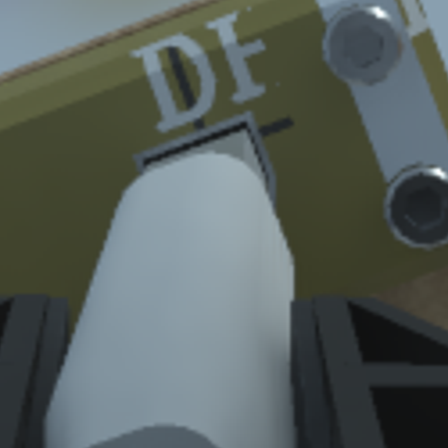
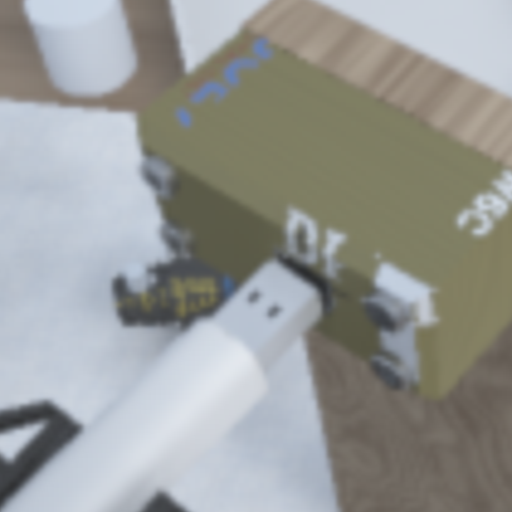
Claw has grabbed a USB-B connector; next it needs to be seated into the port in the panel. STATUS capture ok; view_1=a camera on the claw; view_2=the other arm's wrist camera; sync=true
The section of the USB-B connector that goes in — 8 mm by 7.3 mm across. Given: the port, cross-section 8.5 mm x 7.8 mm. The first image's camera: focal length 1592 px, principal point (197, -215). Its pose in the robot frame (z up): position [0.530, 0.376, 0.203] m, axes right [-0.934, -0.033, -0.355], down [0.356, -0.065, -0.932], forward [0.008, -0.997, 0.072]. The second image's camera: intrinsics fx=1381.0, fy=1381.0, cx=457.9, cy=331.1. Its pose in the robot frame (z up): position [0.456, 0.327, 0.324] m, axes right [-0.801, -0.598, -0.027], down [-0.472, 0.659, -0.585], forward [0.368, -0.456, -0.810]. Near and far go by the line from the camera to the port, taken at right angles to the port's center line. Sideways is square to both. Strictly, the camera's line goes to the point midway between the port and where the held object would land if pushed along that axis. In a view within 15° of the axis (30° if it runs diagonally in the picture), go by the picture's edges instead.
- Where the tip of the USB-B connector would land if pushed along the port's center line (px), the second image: (305, 284)
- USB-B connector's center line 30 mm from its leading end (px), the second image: (132, 455)
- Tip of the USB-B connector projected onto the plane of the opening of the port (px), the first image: (214, 188)
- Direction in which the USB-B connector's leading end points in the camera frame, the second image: [0.64, -0.68, 0.35]
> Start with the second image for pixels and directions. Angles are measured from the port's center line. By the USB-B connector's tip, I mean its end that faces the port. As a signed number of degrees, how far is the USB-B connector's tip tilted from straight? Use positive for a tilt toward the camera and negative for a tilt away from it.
+7°
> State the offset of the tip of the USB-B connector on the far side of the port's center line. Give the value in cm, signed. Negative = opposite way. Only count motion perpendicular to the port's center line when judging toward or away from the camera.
0.0
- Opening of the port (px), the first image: (212, 188)
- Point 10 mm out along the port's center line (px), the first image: (209, 215)
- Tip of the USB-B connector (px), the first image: (214, 191)
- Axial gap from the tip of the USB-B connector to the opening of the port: 0.1 cm
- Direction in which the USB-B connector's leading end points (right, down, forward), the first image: [0.06, -0.05, 1.00]
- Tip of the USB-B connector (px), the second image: (300, 289)
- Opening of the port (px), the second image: (305, 283)
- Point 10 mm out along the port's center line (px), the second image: (253, 334)
